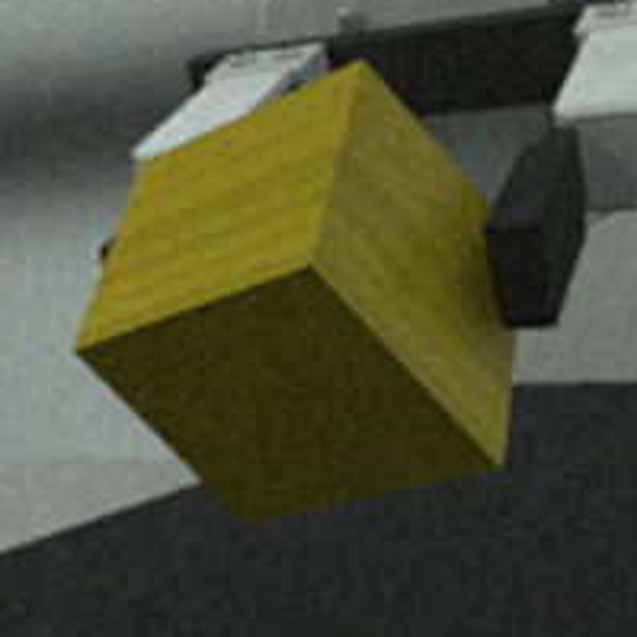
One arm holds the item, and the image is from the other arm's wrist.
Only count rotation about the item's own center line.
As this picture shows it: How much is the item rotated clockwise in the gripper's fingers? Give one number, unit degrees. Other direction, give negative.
-21
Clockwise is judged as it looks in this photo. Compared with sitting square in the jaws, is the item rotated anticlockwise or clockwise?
anticlockwise
